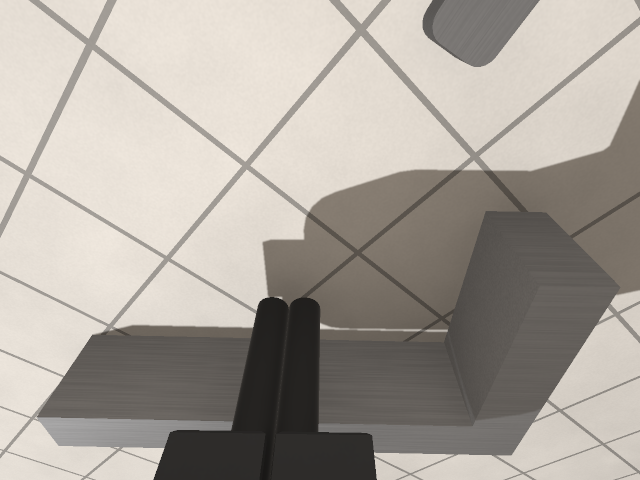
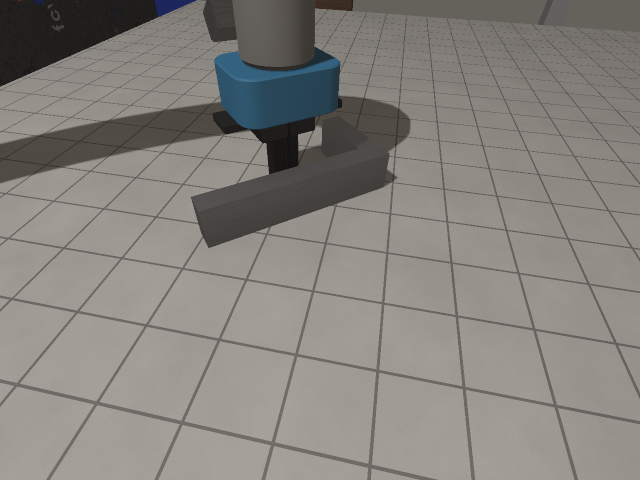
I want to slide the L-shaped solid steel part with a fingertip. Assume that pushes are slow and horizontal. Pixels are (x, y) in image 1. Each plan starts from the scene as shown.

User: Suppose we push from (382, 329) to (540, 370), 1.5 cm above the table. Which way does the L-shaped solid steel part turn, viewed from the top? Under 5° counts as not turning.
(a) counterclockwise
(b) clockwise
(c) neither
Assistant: b

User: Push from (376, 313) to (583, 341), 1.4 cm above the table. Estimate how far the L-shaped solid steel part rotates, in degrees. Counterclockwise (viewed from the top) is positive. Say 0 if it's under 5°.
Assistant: -12

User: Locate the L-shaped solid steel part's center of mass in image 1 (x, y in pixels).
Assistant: (341, 374)
